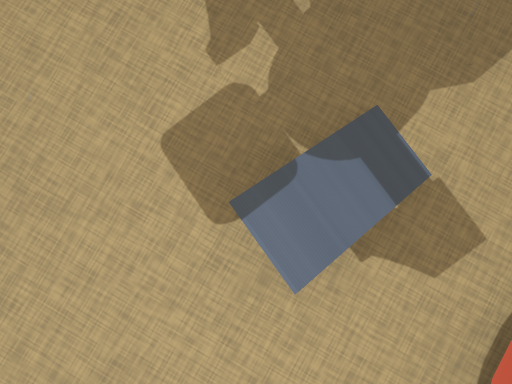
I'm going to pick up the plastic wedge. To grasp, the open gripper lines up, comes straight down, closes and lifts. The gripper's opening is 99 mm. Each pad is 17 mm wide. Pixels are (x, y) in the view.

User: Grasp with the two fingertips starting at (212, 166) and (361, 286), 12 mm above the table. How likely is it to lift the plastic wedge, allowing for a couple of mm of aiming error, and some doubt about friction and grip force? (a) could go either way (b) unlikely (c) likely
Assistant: c
